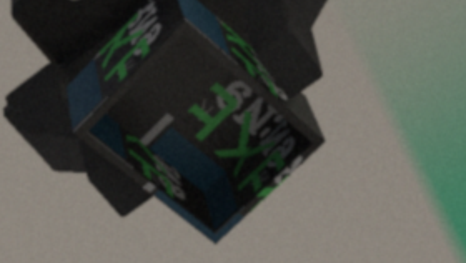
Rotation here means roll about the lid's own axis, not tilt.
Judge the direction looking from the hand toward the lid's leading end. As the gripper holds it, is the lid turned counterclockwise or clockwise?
Clockwise
